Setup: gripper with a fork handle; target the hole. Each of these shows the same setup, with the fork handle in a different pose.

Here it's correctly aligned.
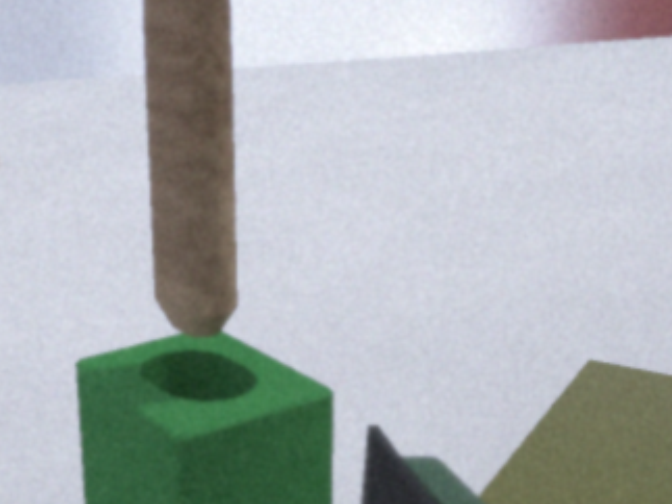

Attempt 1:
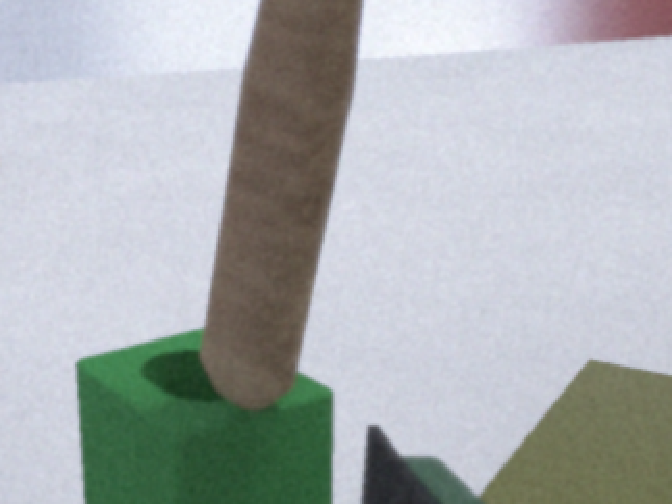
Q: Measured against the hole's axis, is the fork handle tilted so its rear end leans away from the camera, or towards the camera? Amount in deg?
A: towards, 10 degrees

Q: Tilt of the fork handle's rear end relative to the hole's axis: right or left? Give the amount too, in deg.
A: right, 9 degrees

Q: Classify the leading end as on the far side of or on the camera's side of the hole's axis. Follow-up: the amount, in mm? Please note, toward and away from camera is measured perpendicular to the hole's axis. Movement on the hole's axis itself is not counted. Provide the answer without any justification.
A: camera's side, 8 mm

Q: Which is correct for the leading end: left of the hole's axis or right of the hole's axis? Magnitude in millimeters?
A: right, 6 mm

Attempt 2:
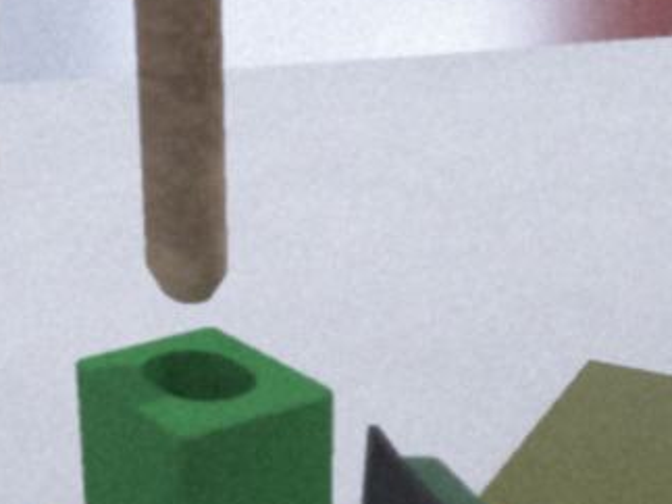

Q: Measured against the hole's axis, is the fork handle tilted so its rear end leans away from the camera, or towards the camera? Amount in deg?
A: towards, 2 degrees

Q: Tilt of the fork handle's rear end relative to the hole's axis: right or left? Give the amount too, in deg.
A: 0 degrees

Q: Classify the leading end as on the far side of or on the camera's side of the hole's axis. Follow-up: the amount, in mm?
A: 0 mm

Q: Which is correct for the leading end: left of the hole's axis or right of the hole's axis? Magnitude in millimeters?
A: left, 1 mm

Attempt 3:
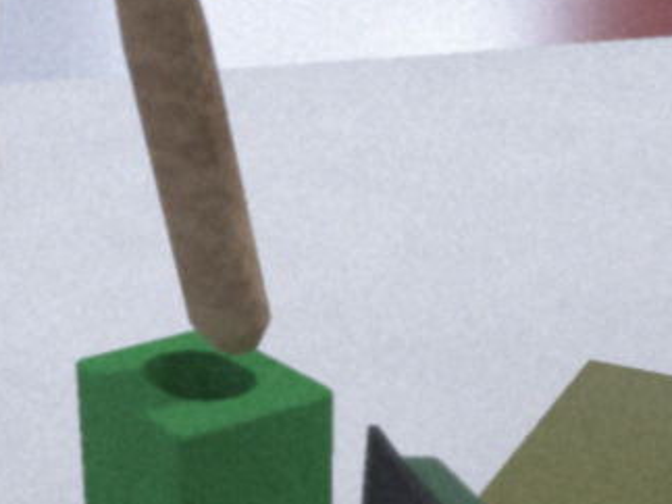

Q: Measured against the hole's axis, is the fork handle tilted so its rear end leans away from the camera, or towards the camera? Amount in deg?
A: towards, 5 degrees

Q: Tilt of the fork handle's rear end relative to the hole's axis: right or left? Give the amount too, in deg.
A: left, 10 degrees

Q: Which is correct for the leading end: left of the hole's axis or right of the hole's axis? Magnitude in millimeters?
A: right, 5 mm

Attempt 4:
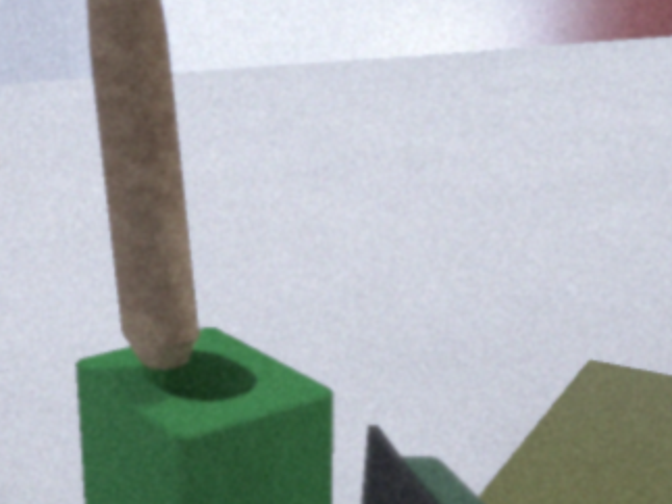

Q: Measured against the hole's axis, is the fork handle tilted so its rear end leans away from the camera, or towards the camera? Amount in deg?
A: away, 7 degrees

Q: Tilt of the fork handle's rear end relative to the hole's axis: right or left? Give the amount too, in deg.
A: left, 4 degrees

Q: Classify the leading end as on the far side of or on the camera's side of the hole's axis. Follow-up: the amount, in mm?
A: camera's side, 3 mm

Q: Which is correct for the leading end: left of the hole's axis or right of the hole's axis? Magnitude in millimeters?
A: left, 5 mm
